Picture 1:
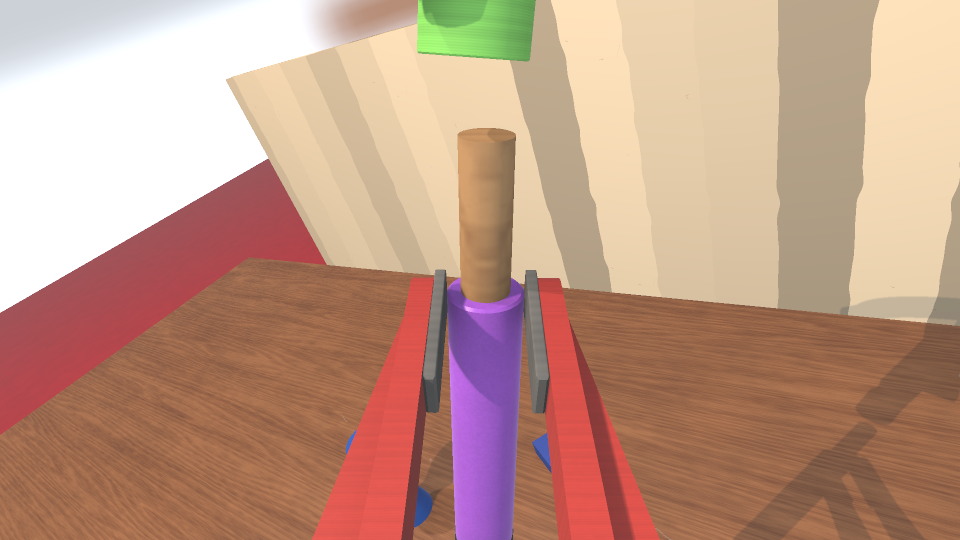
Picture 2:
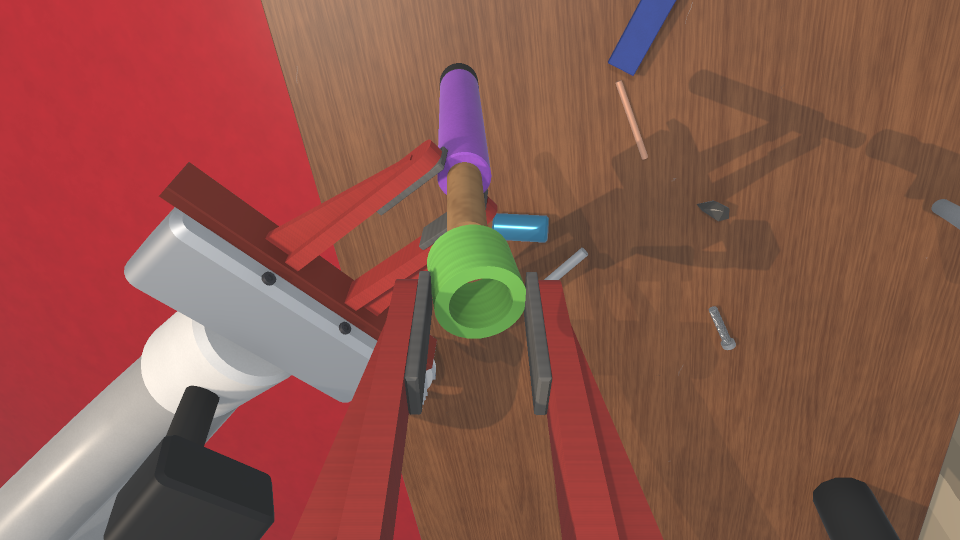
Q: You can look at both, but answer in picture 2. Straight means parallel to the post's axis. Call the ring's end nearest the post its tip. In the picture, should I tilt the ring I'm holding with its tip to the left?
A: No
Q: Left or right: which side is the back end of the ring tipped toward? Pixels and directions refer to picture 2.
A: Right
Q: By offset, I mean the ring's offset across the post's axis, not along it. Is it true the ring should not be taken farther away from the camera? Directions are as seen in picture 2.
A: No
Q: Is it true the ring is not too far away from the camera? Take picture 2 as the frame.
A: Yes
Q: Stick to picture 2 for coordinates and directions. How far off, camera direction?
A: 3.0 mm too close to the camera.
